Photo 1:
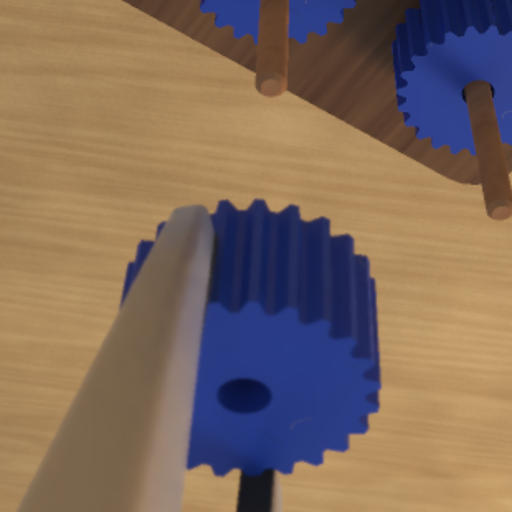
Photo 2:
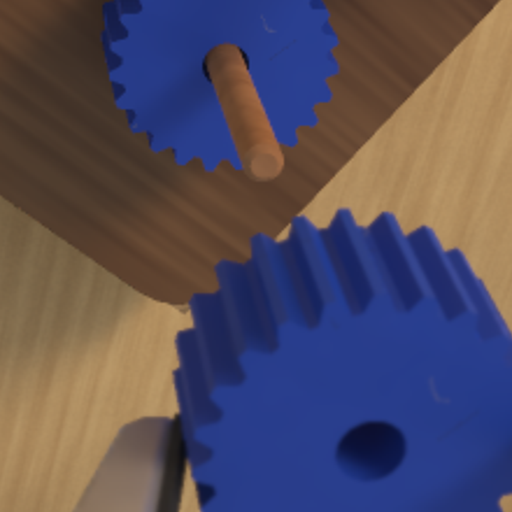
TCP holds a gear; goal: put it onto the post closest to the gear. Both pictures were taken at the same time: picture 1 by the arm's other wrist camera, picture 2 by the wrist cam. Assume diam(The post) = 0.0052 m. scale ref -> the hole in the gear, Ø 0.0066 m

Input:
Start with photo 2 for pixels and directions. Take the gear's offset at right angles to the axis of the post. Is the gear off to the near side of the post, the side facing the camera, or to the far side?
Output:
far

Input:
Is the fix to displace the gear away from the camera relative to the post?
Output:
No
